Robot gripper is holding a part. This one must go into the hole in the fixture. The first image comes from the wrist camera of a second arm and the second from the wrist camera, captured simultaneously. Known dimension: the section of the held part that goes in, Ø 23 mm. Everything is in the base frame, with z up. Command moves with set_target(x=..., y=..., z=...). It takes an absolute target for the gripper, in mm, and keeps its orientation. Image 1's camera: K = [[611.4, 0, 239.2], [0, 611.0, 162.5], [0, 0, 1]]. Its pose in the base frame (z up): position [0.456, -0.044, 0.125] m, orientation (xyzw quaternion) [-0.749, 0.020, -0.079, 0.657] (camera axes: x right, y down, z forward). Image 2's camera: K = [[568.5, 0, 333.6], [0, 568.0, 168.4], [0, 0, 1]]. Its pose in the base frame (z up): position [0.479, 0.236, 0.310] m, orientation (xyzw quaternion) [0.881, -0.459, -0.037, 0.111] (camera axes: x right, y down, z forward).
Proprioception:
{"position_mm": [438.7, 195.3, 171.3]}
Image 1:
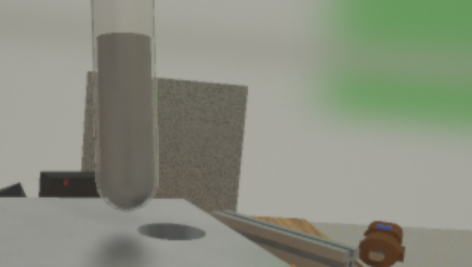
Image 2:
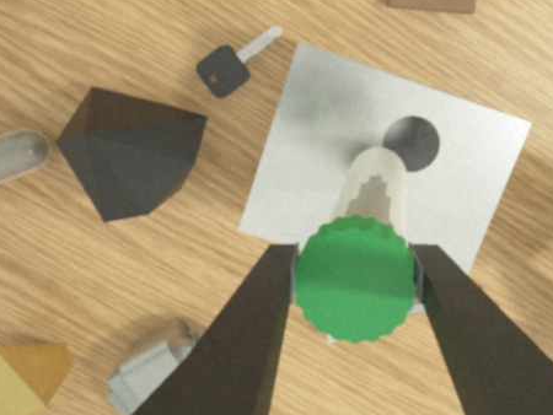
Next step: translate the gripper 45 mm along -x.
set_target(x=393.7, y=195.3, z=171.3)
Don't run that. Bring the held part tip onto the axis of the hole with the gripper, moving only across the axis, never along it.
set_target(x=454.8, y=189.0, z=171.3)
